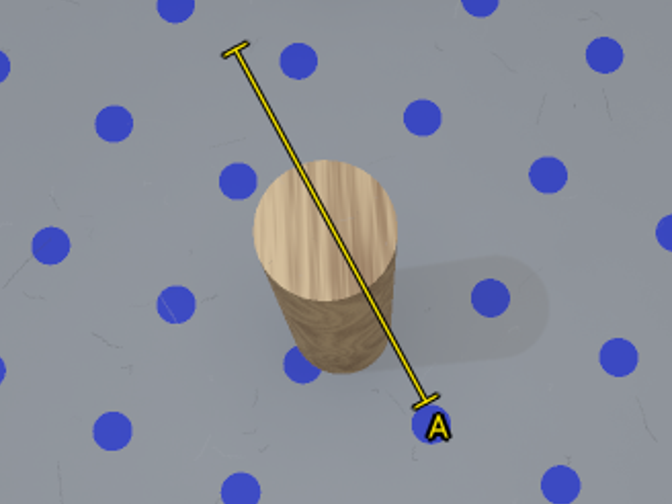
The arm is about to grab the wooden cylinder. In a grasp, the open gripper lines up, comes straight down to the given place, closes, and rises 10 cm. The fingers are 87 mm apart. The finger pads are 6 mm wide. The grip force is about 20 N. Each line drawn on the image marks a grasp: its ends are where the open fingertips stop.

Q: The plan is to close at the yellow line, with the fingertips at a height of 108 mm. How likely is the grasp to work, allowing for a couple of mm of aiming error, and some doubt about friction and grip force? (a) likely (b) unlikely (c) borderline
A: b
